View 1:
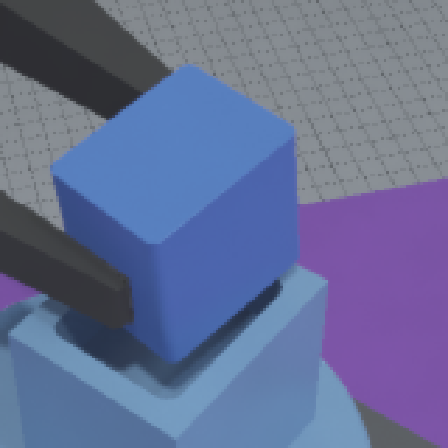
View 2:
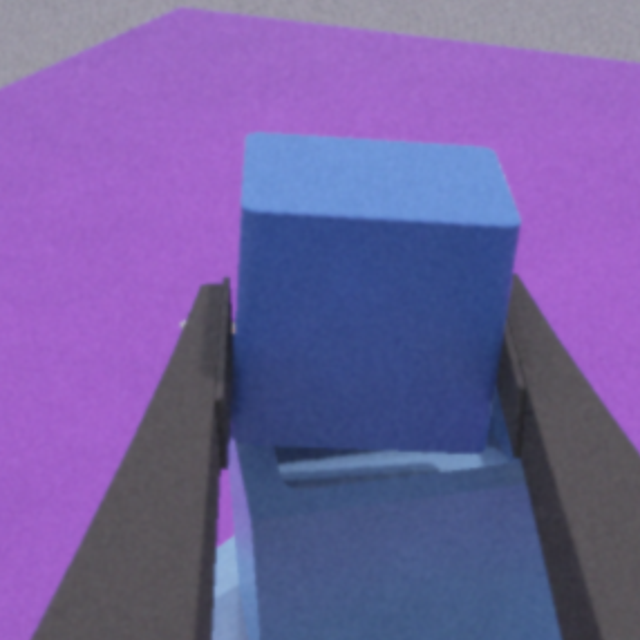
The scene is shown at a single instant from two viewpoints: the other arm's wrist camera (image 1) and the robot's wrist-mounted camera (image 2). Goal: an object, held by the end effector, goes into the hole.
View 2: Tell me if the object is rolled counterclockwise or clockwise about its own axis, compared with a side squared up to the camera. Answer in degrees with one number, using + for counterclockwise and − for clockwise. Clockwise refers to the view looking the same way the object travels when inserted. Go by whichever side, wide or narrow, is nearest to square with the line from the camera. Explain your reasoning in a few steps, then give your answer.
Across its lower end, its midline runs from (232,391) to (474,403)
Square to the camera, that would run from (233,385) to (475,409)
So it's rolled about 6° counterclockwise
So: 6
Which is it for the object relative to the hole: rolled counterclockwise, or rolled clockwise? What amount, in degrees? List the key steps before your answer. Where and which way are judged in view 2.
Across its lower end, its midline runs from (232,391) to (474,403)
Matched to the hole, that would run from (233,400) to (471,394)
So it's rolled about 8° clockwise
So: clockwise, 8 deg
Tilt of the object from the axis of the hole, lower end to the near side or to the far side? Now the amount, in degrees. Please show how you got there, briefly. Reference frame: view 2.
Lower end at (354,397)
30 mm back along its center line: (375,190)
If it were straight, that would be at (348,189)
The difference has a component of 0.7 px to the far side
At about 3.18 px/mm, that's 0.7 / 3.18 = 0.2 mm
Its top leans asin(0.2 / 30) = 0° that way
So: 0 deg
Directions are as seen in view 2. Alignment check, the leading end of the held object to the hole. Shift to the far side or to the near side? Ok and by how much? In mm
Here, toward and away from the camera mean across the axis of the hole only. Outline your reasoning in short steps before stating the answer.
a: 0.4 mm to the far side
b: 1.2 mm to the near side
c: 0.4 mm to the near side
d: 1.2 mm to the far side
View 2: lower end at (354,397), hole at (396,417)
View 1: lower end at (188,272), hole at (169,307)
Let g be the gap along the axis, d the offset away from view 2's camera, and s the offset to the right in view 2
s ≈ -5.7 mm
In view 2 it looks 2.8 mm out along the axis: 0.84 g + 0.54 d + 0.01 s = 2.8
In view 1 it looks 6.2 mm out along the axis: 0.67 g - 0.57 d - 0.48 s = 6.2
Solving: g = 4.2 mm, d = -1.2 mm
So: d
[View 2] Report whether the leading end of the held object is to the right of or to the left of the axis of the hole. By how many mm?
left, 5.7 mm
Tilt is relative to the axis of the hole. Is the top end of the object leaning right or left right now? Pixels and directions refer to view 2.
Right
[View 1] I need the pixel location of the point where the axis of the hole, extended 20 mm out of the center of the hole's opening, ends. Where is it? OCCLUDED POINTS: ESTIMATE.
(167,227)
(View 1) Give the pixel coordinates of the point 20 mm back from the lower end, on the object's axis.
(178,197)
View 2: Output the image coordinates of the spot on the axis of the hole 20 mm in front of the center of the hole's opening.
(395,287)
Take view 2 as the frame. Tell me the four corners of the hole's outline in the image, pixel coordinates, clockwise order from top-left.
(257,381), (492,354), (550,457), (285,492)
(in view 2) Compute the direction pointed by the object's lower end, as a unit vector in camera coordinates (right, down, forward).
[-0.08, 0.87, 0.48]
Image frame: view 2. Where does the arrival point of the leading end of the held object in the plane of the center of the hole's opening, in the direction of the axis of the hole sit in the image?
(355,423)
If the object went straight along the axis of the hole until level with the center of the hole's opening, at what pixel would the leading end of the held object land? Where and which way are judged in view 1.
(188,288)
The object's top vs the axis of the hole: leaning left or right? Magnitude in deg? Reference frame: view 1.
left, 5 deg
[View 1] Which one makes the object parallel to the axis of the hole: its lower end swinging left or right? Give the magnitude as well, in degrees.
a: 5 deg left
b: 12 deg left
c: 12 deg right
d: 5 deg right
a
